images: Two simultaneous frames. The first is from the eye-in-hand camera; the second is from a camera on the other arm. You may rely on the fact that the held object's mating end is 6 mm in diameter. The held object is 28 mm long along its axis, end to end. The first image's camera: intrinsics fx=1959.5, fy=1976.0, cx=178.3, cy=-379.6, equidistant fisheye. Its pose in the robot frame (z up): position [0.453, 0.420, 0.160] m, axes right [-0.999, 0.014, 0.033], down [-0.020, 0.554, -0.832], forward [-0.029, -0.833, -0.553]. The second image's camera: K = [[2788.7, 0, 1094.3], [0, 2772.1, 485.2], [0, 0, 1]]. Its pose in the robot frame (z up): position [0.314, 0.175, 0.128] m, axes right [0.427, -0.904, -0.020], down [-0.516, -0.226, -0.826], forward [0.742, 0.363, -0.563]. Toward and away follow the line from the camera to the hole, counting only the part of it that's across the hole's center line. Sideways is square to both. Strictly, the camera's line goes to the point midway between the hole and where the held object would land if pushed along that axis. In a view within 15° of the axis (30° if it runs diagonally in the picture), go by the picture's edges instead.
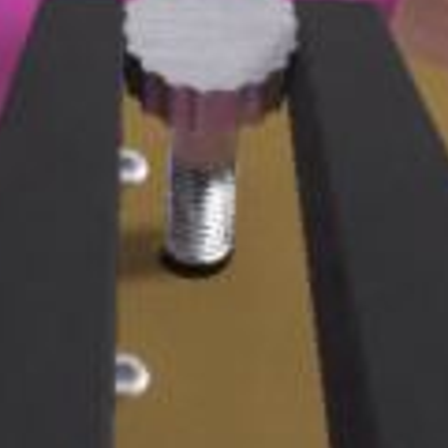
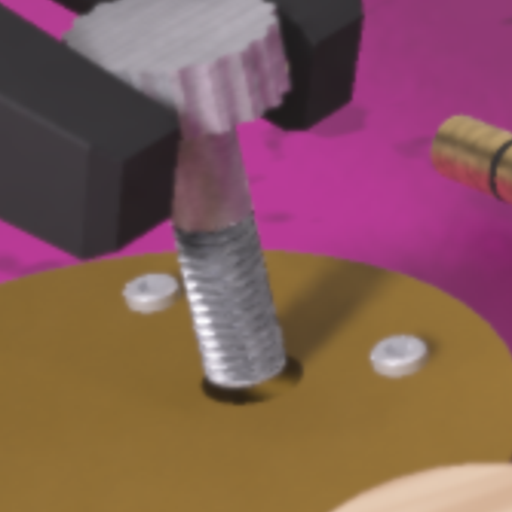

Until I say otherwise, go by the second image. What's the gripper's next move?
It's lined up and straight, so guide it straight in.

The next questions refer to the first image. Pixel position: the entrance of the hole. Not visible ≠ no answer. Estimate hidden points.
(193, 247)

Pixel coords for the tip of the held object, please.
(197, 240)

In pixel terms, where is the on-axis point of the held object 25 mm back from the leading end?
(209, 48)

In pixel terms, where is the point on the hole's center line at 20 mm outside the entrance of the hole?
(202, 98)

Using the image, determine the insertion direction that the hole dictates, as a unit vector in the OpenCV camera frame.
[-0.03, 0.83, 0.55]

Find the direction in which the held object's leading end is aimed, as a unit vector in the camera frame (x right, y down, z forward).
[-0.03, 0.83, 0.55]

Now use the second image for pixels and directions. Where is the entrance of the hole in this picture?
(252, 377)

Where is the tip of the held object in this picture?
(246, 367)

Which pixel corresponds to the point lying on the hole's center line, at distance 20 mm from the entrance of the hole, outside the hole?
(198, 138)

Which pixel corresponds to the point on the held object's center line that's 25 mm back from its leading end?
(177, 61)

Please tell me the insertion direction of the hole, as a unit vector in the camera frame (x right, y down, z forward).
[0.02, 0.83, 0.56]

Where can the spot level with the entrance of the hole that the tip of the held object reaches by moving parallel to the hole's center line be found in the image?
(249, 380)

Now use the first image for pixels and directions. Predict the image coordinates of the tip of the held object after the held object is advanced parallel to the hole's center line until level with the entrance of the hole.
(197, 247)
